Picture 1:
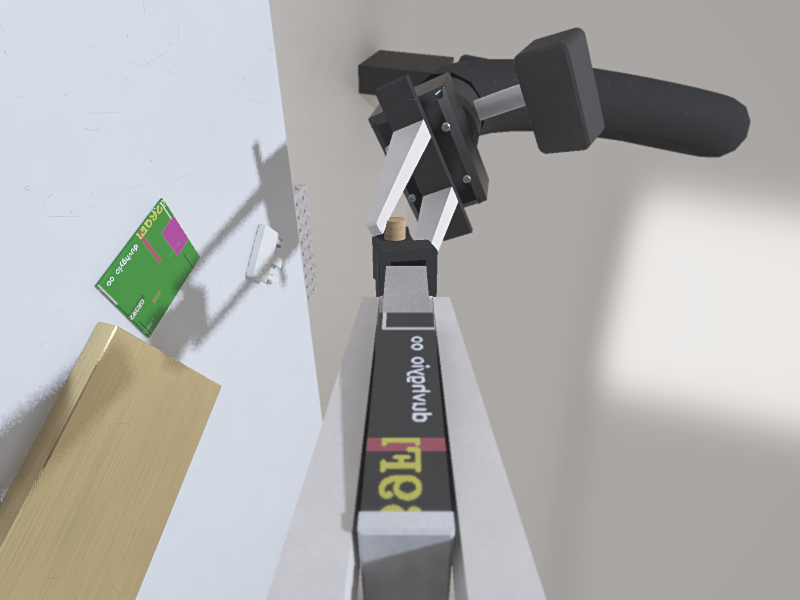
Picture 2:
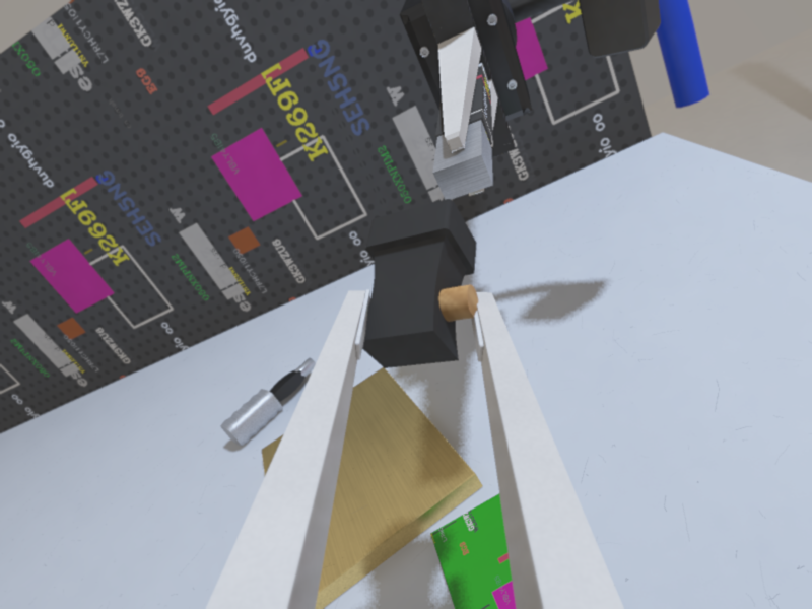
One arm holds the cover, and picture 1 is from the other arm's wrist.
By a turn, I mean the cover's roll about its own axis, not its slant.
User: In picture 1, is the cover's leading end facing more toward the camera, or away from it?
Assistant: Toward
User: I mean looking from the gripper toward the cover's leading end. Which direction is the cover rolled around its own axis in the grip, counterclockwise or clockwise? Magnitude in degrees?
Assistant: Counterclockwise, 27°
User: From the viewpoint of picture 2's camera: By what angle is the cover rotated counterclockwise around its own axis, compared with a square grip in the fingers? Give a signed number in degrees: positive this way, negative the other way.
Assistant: +27
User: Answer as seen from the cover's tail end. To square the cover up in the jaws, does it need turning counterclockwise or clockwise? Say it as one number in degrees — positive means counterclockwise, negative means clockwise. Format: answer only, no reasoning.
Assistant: -27
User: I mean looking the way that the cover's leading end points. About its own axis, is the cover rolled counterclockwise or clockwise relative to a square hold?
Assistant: Counterclockwise
